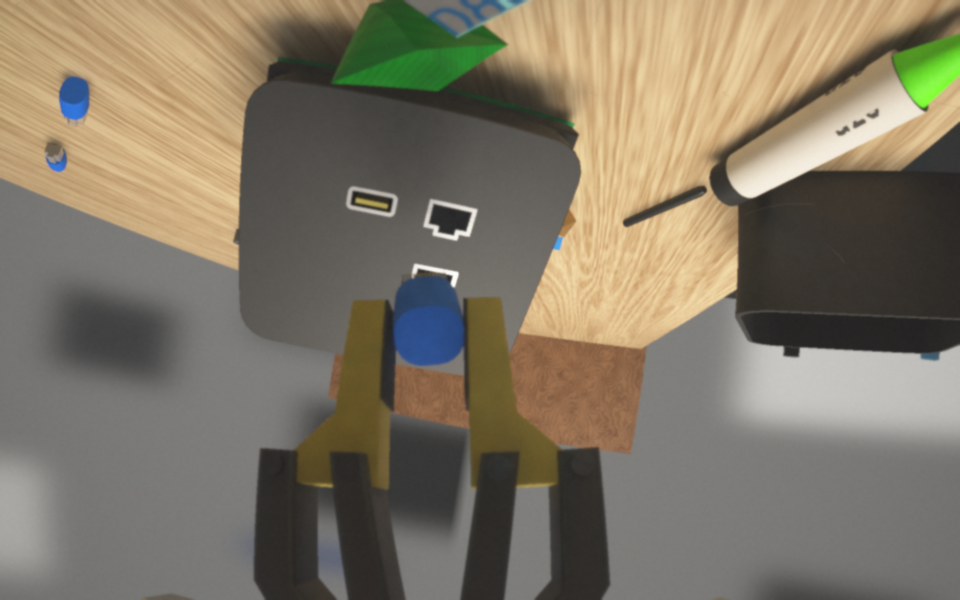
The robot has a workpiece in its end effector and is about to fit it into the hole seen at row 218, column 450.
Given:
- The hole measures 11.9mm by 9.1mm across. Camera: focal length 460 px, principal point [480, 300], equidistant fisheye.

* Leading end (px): [424, 284]
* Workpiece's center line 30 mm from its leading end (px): [428, 327]
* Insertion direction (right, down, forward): [-0.07, -0.57, 0.82]
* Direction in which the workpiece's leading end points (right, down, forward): [-0.14, -0.33, 0.93]
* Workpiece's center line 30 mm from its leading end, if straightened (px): [420, 359]
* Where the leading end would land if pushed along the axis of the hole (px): [427, 247]
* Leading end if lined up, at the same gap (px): [451, 251]

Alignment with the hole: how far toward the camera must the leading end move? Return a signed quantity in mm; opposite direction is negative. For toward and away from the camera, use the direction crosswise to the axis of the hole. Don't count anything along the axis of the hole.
10

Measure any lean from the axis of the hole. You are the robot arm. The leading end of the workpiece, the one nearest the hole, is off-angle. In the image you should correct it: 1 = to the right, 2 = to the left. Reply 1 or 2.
1

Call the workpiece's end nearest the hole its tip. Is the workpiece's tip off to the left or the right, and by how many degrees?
The left, 3°

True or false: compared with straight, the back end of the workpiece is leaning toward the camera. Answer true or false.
true

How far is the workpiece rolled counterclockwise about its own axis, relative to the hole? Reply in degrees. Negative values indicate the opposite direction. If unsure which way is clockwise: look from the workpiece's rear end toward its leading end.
16

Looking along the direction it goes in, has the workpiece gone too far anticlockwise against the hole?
Yes

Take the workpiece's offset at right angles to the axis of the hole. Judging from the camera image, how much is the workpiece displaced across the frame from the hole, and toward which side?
7 mm toward the left
